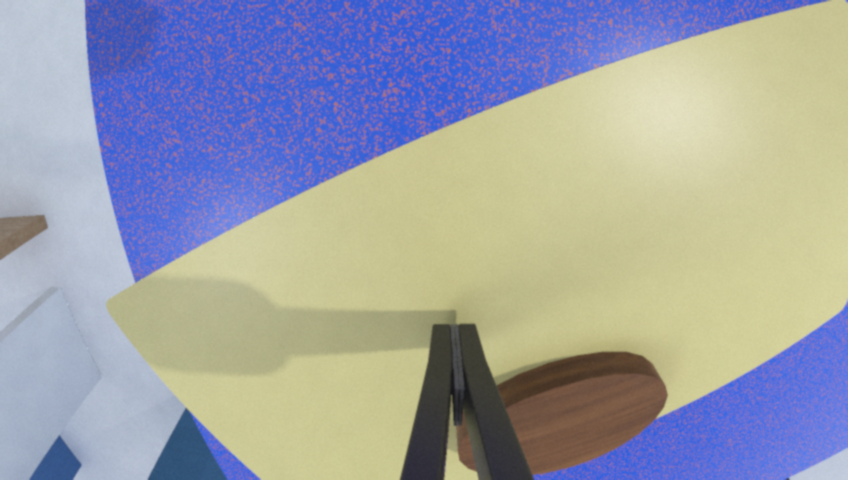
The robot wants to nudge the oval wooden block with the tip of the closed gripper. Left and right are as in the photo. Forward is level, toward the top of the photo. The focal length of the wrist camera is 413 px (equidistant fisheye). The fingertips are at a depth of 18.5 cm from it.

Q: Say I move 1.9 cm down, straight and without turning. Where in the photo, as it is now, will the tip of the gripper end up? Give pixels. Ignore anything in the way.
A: (451, 318)

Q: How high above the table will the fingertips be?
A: -0.8 cm

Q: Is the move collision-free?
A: No.
